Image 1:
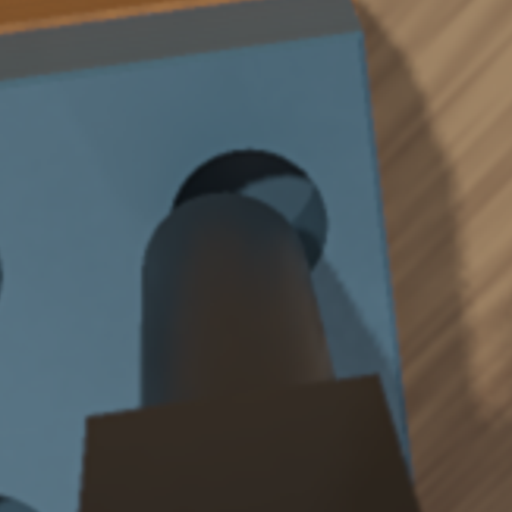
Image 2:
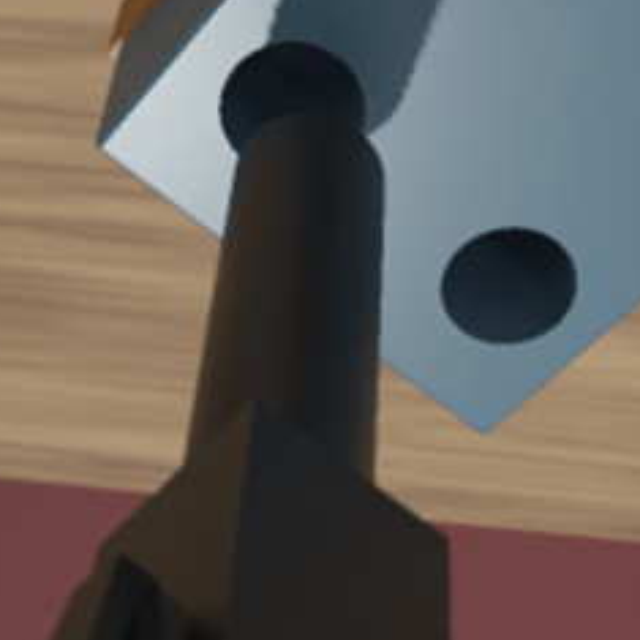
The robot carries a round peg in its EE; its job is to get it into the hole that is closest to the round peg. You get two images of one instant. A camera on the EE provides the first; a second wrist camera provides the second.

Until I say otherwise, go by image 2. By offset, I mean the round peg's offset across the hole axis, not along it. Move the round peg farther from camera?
No
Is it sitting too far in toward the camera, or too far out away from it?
Too far out away from it
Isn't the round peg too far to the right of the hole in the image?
Yes
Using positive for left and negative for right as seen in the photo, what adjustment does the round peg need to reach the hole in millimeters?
+2 mm
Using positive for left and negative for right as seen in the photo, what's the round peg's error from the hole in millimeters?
-2 mm
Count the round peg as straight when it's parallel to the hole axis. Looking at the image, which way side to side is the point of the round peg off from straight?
Right
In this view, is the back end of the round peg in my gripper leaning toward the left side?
Yes
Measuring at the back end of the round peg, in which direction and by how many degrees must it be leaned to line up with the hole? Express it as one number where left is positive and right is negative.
-1.6°
